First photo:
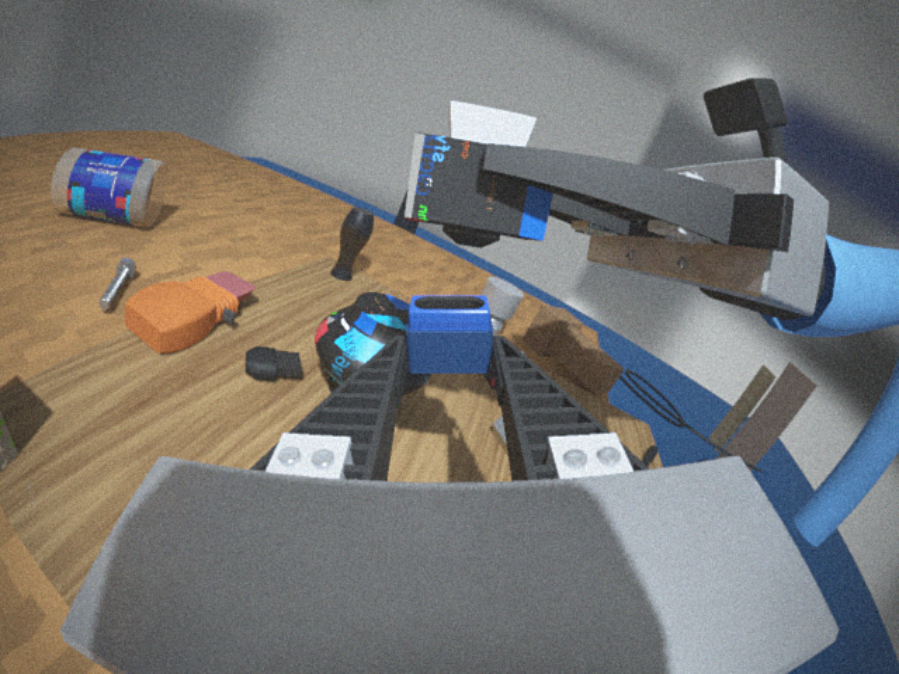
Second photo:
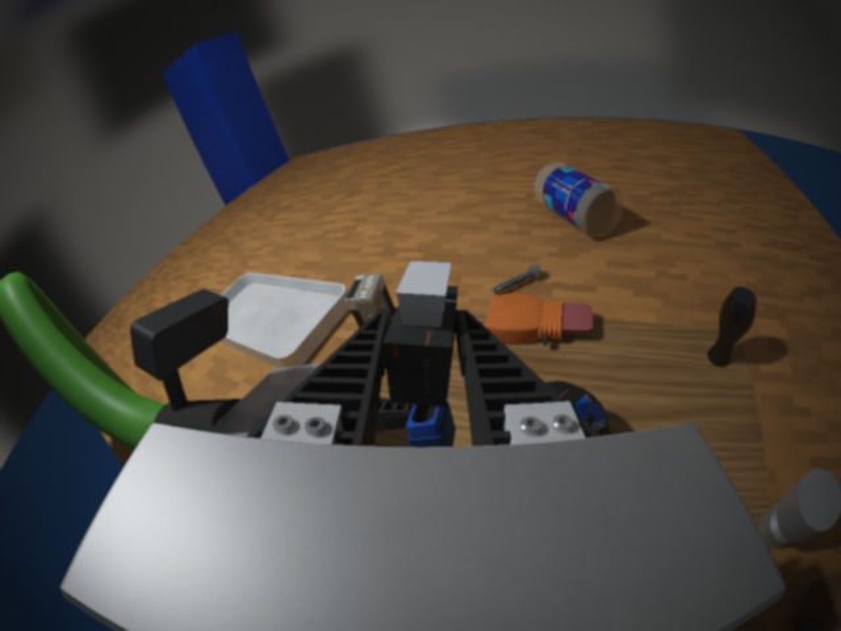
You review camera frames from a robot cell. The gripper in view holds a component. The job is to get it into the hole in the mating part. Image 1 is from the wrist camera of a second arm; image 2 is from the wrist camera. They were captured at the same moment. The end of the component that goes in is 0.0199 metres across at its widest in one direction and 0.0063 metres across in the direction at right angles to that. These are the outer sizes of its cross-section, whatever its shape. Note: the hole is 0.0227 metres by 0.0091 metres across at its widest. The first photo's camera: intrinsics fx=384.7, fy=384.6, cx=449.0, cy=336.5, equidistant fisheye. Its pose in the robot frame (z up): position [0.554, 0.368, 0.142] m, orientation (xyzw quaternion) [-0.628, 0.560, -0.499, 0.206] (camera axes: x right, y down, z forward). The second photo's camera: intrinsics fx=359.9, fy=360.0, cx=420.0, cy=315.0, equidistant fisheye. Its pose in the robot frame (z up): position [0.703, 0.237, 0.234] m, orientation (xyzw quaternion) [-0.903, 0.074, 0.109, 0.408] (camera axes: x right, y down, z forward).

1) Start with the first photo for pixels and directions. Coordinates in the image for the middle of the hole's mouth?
(449, 302)
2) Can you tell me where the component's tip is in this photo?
(469, 246)
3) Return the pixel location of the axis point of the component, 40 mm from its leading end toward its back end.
(487, 134)
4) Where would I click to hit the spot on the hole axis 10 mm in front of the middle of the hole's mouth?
(449, 275)
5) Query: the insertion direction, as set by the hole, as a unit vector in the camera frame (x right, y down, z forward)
[0.00, 0.87, 0.50]
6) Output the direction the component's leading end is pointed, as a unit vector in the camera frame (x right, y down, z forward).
[-0.16, 0.96, 0.23]
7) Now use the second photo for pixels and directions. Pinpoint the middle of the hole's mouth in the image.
(425, 407)
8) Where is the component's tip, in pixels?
(425, 379)
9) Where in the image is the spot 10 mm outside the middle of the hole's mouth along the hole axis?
(420, 389)
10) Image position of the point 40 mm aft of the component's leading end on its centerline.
(426, 294)
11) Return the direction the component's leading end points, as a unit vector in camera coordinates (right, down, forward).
[0.01, 0.87, 0.49]
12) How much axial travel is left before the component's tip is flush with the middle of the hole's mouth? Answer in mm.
18.4 mm
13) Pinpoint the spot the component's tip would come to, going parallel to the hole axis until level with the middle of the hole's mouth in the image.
(436, 414)
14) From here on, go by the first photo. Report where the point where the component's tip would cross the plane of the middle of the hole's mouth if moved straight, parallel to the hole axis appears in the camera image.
(468, 295)
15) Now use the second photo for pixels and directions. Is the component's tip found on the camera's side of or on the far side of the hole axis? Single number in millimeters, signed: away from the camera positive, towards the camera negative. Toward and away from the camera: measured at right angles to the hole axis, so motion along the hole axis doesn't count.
-8.3
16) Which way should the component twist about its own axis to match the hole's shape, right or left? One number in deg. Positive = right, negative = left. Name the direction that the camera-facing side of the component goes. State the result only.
-1
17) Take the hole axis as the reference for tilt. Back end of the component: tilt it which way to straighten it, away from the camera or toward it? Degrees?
Away from the camera, 14°
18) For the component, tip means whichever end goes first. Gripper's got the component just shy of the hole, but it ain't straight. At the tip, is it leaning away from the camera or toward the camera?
Away
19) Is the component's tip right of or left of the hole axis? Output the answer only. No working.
right
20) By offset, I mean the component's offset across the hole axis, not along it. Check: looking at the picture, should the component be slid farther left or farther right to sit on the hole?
Farther left
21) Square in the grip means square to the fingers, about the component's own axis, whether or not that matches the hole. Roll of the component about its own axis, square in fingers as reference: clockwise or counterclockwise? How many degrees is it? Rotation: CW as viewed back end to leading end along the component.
clockwise, 8°
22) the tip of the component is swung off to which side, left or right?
left
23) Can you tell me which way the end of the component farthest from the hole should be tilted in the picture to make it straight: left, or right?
Left
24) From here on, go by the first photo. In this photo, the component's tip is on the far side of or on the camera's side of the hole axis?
far side
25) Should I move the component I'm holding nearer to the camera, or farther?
I should move it nearer.
